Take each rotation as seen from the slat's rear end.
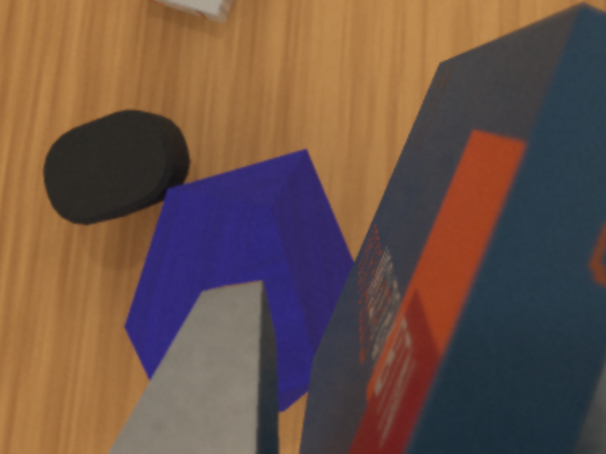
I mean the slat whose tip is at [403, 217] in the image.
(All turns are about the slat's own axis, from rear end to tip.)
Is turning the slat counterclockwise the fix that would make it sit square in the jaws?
yes

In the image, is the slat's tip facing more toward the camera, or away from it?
away

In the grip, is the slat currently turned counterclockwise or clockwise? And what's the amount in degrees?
clockwise, 32 deg
